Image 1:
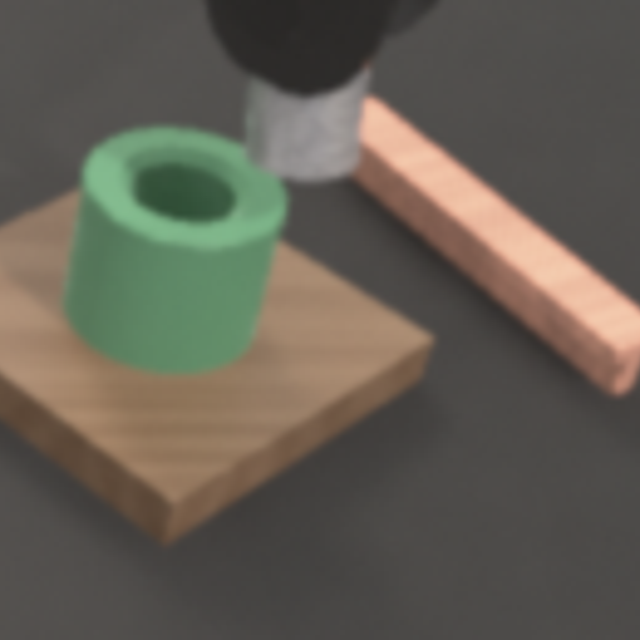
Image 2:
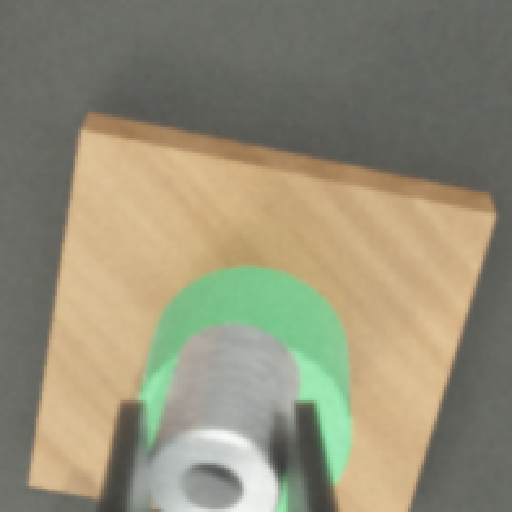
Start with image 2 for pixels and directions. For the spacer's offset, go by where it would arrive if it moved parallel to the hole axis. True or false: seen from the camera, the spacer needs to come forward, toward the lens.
False

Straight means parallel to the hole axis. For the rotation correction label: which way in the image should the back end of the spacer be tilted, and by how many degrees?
Right, 5°

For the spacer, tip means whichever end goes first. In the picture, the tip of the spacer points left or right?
right

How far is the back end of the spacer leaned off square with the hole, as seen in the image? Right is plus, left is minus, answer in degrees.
-5°

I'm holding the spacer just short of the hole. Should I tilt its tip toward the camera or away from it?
Away from the camera.

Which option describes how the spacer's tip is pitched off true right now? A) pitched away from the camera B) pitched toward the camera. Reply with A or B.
B

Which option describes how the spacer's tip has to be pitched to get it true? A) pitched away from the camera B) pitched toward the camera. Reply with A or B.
A
